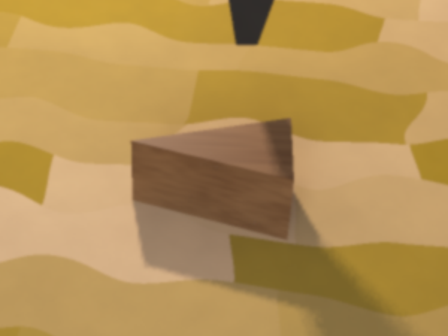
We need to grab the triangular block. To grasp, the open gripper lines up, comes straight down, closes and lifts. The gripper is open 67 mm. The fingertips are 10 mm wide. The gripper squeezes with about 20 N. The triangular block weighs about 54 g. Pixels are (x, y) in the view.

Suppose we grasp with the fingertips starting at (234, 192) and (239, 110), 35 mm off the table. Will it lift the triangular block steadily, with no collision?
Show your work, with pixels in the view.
Way in: clear.
The fingers overlap it by 8 mm from their tips.
Width at the pads: 35 mm
Once gripped, the pads press on it about 15° from head-on.
Weight: about 54 g
Center of mass: (236, 175), 1 mm horizontally from the middle of where it's gripped
The pads can hold that.
Answer: Yes
